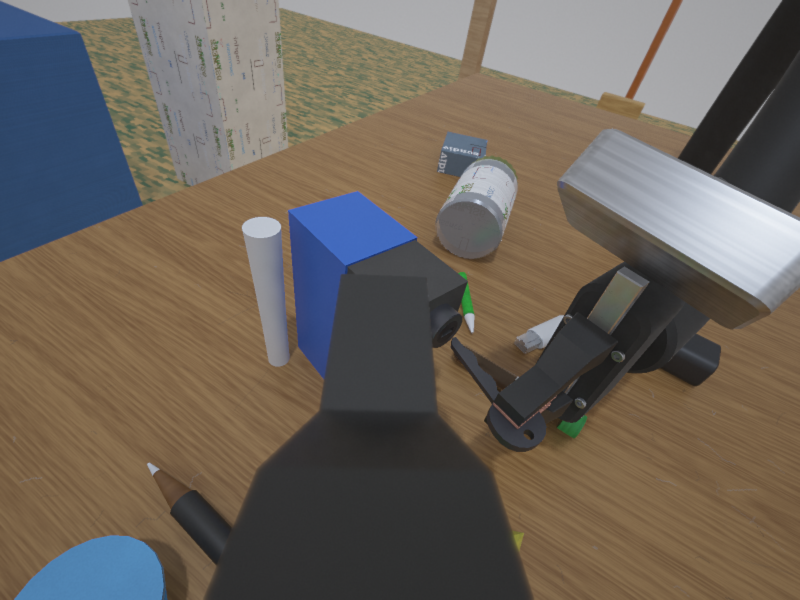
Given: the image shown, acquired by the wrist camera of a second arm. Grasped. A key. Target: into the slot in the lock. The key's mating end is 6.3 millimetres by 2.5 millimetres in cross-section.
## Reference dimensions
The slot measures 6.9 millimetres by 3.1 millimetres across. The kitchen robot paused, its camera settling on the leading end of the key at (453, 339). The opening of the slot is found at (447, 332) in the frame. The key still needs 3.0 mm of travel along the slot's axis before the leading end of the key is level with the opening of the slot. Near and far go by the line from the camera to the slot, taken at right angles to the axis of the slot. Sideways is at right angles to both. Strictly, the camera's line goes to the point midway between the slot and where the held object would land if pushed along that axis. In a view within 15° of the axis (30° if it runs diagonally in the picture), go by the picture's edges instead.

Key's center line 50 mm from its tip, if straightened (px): (546, 423)
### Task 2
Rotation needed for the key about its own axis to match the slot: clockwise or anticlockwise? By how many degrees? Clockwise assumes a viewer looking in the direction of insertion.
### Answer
Can't tell exactly from this view: probably between 7° clockwise and 26° anticlockwise. I'd look again from closer, or from another side.
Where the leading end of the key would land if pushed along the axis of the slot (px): (448, 334)
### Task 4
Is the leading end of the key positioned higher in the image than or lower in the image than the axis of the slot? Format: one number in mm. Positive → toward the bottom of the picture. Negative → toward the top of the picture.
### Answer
0.6
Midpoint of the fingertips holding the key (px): (502, 419)
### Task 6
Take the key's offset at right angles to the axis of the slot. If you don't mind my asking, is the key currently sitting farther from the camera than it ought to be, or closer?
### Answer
farther
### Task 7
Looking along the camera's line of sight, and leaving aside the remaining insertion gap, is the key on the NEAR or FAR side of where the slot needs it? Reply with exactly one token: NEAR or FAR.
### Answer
FAR
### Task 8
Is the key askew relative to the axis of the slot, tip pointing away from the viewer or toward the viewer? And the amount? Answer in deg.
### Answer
Away, 7°
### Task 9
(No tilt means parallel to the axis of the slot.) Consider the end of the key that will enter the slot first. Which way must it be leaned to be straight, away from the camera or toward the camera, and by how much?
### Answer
Toward the camera, 7°
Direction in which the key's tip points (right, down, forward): [-0.46, -0.66, 0.59]
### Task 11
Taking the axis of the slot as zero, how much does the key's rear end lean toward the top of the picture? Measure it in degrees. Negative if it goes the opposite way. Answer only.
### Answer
-10
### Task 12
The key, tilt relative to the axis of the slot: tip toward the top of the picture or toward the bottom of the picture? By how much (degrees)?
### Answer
Up, 10°
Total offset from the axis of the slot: 3.4 mm
